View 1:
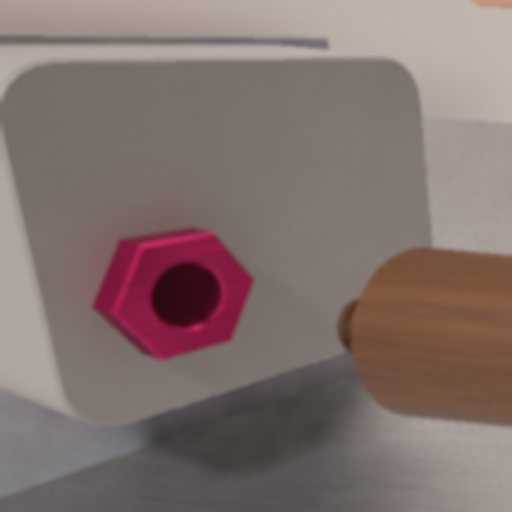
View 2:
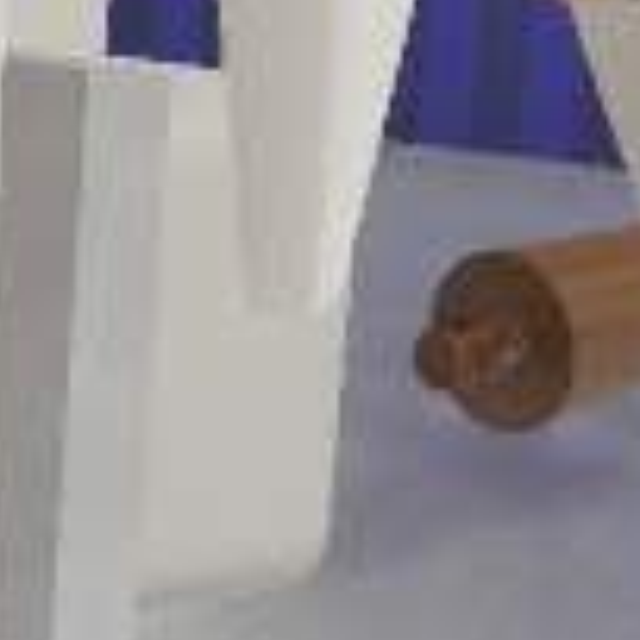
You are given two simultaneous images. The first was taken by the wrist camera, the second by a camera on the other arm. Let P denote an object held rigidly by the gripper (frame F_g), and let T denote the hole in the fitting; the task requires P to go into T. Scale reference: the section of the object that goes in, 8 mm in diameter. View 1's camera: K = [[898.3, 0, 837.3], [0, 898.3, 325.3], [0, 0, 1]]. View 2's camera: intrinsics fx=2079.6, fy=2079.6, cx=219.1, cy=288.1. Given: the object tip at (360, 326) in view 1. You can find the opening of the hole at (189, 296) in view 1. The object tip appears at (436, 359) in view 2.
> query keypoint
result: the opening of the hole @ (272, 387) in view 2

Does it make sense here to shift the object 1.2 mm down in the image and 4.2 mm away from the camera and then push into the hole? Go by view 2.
No. That move goes the wrong way. Tilt the object's back end 7° down in the image, pivoting on its tip. Move the object 1.2 mm down in the image and 4.2 mm towards the camera. Then guide it straight in.
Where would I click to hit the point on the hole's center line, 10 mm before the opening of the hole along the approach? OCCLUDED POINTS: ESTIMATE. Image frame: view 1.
(235, 308)
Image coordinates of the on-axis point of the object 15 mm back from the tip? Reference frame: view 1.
(448, 334)
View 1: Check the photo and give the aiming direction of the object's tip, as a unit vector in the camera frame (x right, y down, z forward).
[-0.93, -0.07, 0.36]
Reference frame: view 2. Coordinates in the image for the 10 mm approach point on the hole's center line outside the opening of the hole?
(342, 380)
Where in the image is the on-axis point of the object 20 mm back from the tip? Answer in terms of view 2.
(546, 329)
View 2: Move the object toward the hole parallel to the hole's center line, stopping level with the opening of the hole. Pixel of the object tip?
(244, 378)
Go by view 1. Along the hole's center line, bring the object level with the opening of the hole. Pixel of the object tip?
(220, 288)
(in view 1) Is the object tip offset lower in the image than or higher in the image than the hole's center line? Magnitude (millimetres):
2.2 mm higher
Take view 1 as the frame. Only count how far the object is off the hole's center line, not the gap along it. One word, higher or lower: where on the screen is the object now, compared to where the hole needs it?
higher
